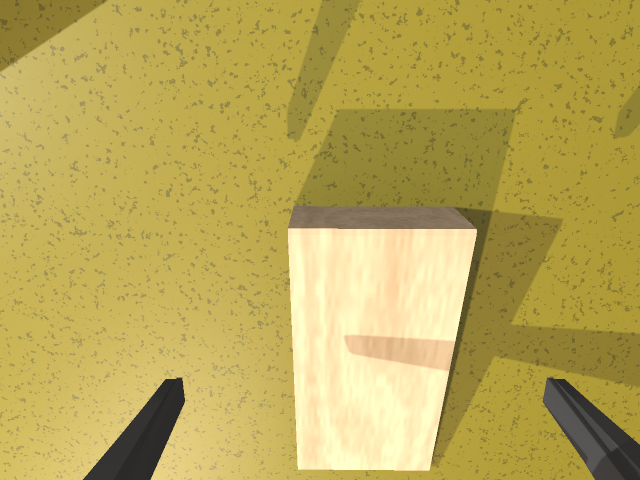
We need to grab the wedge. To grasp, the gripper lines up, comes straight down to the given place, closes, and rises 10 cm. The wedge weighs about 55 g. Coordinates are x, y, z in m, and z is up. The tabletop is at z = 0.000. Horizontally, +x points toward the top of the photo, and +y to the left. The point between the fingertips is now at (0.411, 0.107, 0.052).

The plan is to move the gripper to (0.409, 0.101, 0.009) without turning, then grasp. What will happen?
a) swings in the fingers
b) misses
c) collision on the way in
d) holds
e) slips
d

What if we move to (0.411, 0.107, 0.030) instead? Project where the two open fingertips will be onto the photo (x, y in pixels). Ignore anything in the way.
(204, 346) and (512, 345)

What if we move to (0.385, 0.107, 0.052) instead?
(191, 466) and (528, 466)

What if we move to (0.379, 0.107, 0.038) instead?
(204, 445) and (505, 445)

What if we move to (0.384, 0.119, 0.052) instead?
(150, 468) and (485, 469)
